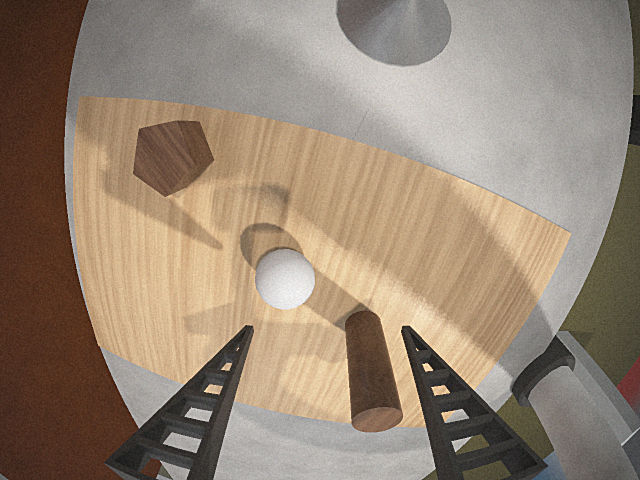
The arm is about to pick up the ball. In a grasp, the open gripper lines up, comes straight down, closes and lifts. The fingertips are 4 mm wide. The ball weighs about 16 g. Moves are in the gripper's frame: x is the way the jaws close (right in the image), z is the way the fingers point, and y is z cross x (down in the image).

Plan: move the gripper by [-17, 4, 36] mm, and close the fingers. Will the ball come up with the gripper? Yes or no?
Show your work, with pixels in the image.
Open fingertips: [241, 297] and [362, 299]
Their height above the table: 15 mm
Way in: clear.
The fingers overlap it by 15 mm from their tips.
They only catch its edge, so the first finger pushes it aside.
Answer: No
